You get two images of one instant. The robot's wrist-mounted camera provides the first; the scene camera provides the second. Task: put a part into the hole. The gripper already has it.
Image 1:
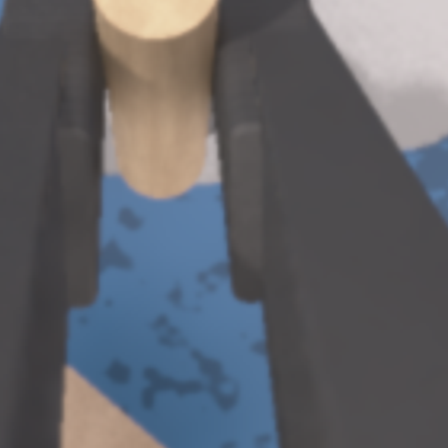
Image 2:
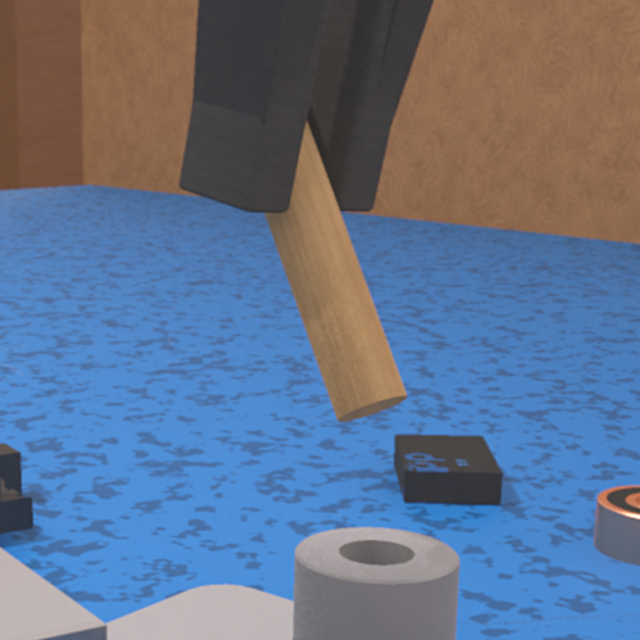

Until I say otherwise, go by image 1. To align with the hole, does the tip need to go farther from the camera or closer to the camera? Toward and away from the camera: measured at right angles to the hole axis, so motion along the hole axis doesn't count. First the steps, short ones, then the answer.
Image 1: tip at [160, 154], hole at [194, 97]
Image 2: tip at [372, 409], hole at [376, 552]
Let g be the gap along the axis, d the offset away from image 1's camera, and s the offset to the right in image 1
s ≈ -3.0 mm
In image 1 it looks 7.1 mm out along the axis: 0.26 g + 0.96 d + 0.03 s = 7.1
In image 2 it looks 20.3 mm out along the axis: 0.94 g - 0.25 d + 0.22 s = 20.3
Solving: g = 22.7 mm, d = 1.4 mm
Final answer: Closer
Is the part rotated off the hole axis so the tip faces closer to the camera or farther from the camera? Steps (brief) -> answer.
Tip at [160, 154]
50 mm back along its center line: [156, 21]
If it were straight, that would be at [128, 324]
The difference has a component of 278.1 px closer to the camera
At about 10.97 px/mm, that's 278.1 / 10.97 = 25.4 mm
Its tail end leans asin(25.4 / 50) = 31° that way, so its tip points farther from the camera
Final answer: Farther
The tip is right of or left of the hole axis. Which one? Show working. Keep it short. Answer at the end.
Tip at [160, 154], hole at [194, 97]
Gap along the axis ≈ 22.6 mm
Pushed straight in, it lands at [170, 102]
Its miss has a component of 22.8 px left
Scale that way ≈ 7.71 px/mm
Offset = 22.8 / 7.71 = 3.0 mm
Final answer: Left
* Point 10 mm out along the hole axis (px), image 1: [191, 118]
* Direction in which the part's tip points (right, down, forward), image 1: [0.01, 0.32, 0.95]
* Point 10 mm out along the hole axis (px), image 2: [379, 487]
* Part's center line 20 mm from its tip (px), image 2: [326, 280]
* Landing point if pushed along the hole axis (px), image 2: [366, 558]
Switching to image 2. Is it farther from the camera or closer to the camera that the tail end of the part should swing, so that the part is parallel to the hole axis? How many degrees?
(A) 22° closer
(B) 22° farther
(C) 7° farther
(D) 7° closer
A
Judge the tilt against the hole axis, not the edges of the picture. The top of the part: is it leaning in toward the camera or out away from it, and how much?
Out away from the camera, 22 degrees
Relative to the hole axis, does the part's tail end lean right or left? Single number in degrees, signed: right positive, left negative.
-21
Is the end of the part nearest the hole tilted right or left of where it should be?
right
